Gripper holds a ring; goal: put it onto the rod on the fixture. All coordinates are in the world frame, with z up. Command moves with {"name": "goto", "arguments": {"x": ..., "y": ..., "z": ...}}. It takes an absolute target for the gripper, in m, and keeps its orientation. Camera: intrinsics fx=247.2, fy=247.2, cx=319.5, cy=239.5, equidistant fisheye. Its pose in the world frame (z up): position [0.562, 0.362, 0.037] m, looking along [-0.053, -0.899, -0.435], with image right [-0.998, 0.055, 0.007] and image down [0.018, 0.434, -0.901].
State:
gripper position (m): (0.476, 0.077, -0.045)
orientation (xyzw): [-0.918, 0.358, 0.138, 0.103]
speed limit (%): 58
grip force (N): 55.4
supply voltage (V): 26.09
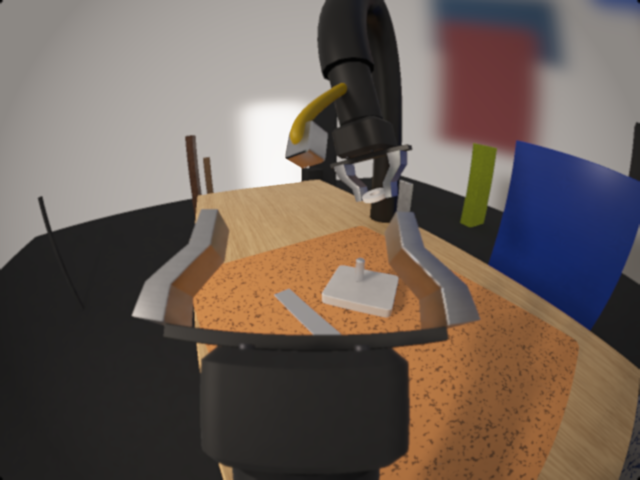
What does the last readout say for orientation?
[-0.918, 0.358, 0.138, 0.103]
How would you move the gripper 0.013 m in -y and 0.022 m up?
{"name": "goto", "arguments": {"x": 0.476, "y": 0.064, "z": -0.023}}
